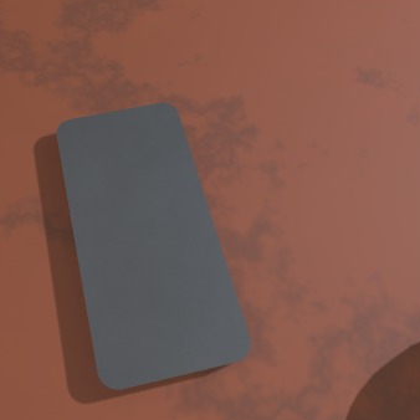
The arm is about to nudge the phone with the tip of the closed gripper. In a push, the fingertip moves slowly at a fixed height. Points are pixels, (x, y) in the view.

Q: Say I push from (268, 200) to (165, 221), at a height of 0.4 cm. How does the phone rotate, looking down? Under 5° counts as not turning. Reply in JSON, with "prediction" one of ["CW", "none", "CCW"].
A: {"prediction": "none"}
